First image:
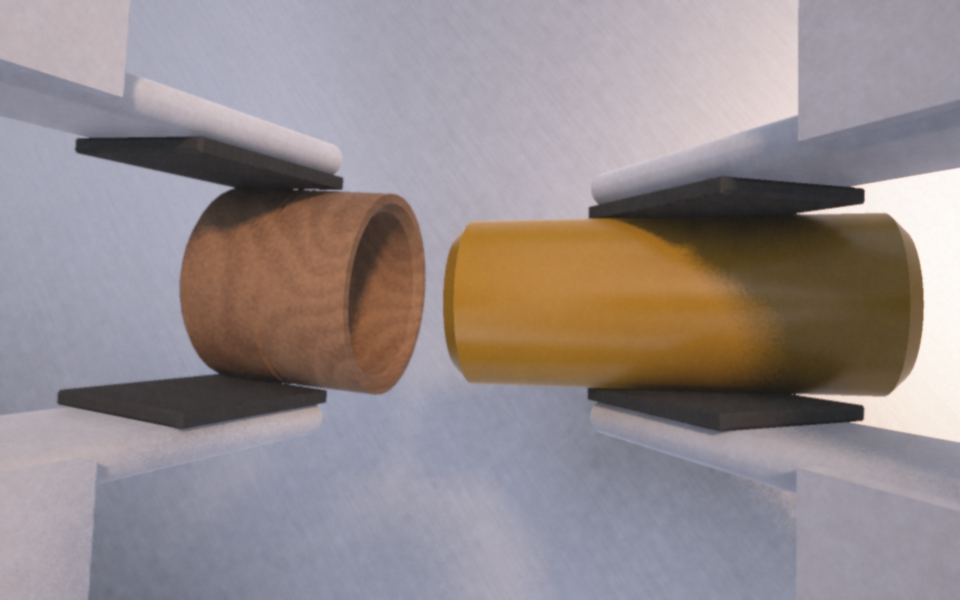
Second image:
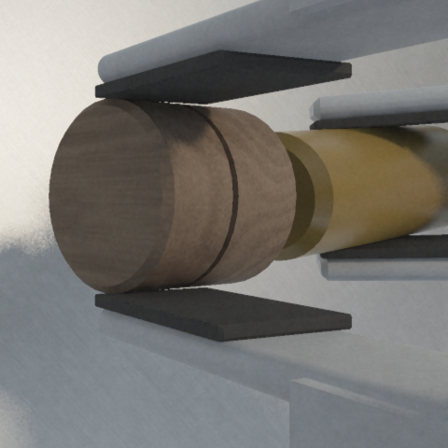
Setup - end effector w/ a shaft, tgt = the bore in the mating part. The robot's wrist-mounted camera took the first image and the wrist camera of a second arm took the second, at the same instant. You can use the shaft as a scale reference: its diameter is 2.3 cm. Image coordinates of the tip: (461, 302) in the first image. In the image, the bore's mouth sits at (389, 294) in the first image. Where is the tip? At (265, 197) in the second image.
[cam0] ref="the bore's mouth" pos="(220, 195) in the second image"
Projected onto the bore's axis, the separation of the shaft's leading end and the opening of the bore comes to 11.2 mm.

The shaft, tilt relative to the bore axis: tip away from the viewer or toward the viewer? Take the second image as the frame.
toward
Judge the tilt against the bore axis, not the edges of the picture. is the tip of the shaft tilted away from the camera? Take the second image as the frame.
no
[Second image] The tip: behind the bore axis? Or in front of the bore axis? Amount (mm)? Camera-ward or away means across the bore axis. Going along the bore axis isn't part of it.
0.0 mm
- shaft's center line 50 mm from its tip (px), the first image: (842, 304)
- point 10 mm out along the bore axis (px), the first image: (454, 300)
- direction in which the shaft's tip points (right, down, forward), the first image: [-0.97, 0.00, 0.23]
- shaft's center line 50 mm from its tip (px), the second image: (411, 179)
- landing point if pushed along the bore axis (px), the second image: (220, 197)
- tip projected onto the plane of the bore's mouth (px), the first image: (389, 296)
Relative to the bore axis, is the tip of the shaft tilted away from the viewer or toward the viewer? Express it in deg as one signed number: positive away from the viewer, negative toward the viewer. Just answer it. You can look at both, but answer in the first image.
-3
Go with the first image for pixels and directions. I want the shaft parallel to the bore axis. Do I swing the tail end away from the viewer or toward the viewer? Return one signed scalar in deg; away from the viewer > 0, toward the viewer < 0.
-3
